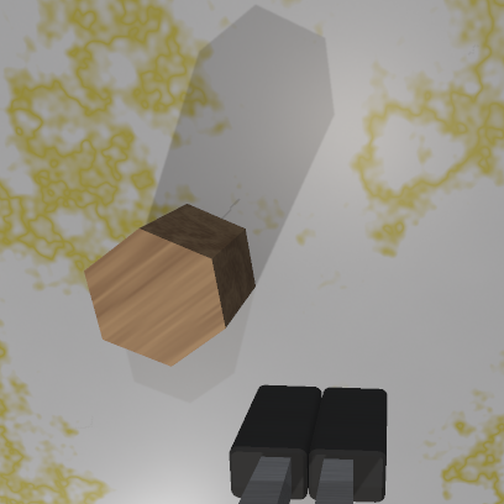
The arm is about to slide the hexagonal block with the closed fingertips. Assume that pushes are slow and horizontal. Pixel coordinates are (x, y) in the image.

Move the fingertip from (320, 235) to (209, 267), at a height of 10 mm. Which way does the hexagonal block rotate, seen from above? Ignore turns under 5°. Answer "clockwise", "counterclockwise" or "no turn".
no turn
